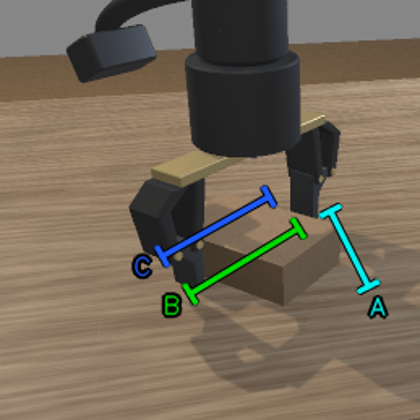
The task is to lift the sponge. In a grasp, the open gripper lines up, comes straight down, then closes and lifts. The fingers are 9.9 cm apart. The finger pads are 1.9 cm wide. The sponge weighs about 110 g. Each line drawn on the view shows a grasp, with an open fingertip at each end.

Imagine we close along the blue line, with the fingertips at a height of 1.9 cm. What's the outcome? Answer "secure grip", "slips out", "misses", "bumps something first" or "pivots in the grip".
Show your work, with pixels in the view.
Open fingertips: [162, 256] and [269, 196]
Way in: clear.
The fingers overlap it by 0.6 cm from their tips.
Width at the pads: 5.8 cm
Once gripped, the pads press on it head-on.
Weight: about 110 g
Center of mass: [251, 244], 2.5 cm horizontally from the middle of where it's gripped
The pads can hold that.
Answer: secure grip
